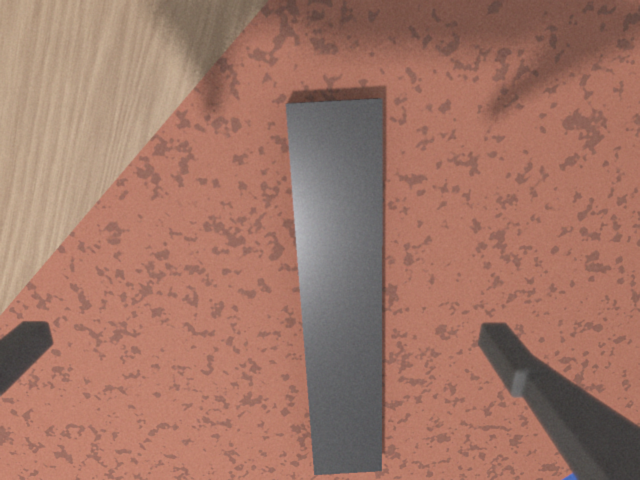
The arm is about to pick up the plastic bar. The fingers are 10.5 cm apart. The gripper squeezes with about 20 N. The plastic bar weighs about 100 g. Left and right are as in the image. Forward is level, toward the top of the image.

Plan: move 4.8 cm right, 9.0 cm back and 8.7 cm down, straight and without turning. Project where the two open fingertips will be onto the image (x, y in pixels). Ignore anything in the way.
[282, 385] and [481, 385]

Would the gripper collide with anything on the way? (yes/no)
no

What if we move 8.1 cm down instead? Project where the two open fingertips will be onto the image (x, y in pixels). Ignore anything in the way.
[164, 227] and [407, 229]

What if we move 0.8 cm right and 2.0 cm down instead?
[120, 294] and [479, 296]
